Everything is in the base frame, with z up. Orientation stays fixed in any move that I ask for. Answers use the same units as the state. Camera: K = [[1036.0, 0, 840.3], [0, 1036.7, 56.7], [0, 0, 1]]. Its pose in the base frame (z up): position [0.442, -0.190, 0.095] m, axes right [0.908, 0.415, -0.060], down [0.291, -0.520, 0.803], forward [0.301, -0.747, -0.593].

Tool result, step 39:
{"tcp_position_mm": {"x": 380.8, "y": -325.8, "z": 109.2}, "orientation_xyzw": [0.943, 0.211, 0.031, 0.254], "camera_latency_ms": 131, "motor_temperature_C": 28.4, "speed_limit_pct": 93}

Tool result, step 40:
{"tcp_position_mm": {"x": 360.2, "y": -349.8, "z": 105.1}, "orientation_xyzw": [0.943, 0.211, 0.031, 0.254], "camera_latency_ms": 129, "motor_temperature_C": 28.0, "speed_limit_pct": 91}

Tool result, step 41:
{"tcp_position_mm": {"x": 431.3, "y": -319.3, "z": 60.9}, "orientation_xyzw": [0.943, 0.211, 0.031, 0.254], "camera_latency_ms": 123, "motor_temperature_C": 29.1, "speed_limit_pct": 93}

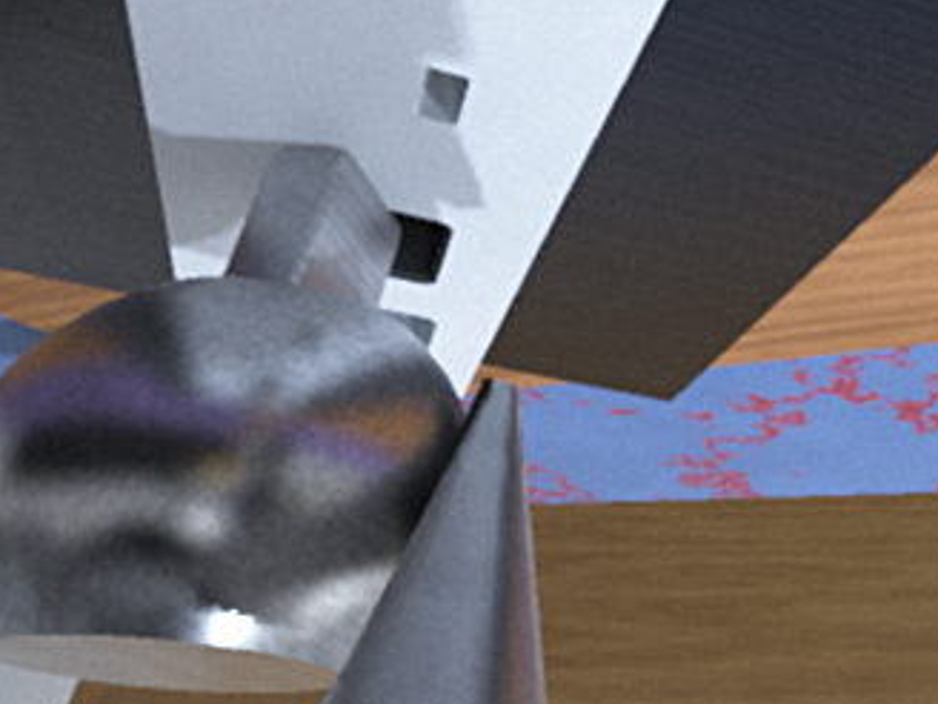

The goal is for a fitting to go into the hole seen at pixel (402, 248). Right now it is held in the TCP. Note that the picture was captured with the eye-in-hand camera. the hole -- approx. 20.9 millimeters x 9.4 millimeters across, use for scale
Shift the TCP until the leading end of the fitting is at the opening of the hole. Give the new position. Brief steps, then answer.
Now at {"x": 431.3, "y": -319.3, "z": 60.9}
Move by {"x": 8.3, "y": -15.0, "z": -0.7}
x: 431.3 + 8.3 = 439.6
y: -319.3 - 15.0 = -334.3
z: 60.9 - 0.7 = 60.2
=> {"x": 439.6, "y": -334.3, "z": 60.2}
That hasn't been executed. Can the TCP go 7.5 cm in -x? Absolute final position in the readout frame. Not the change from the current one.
{"x": 356.3, "y": -319.3, "z": 60.9}
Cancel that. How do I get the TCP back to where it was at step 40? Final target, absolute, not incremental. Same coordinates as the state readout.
{"x": 360.2, "y": -349.8, "z": 105.1}
